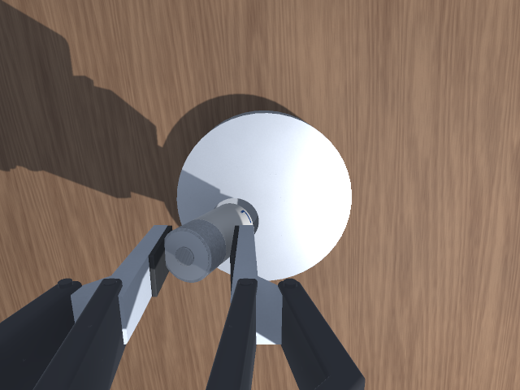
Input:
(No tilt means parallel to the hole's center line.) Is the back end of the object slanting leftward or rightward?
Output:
It slants leftward.
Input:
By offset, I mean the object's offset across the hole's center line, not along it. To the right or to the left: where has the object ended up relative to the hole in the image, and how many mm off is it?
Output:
To the left, 1.0 mm
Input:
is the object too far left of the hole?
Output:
yes
